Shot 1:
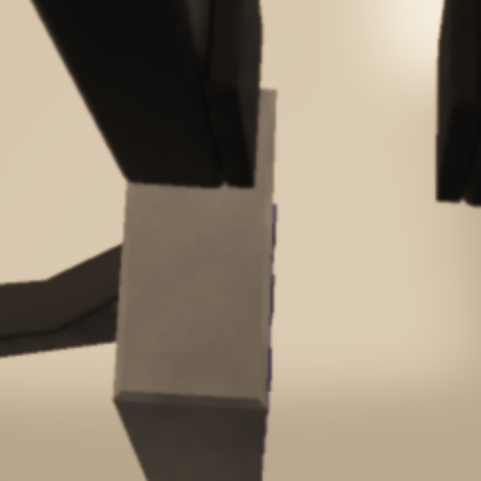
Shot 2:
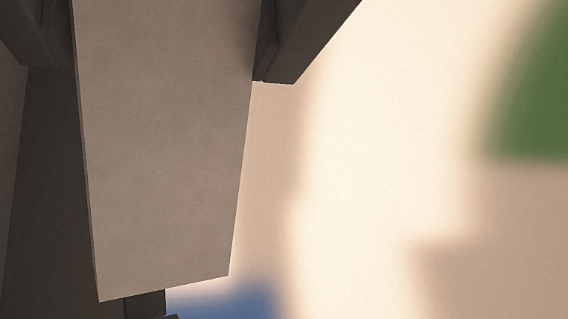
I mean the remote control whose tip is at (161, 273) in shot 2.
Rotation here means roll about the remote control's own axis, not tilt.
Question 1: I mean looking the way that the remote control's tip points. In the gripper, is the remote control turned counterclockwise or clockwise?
counterclockwise
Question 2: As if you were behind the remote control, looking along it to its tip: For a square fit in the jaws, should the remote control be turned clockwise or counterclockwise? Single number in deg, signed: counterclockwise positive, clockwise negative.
-16
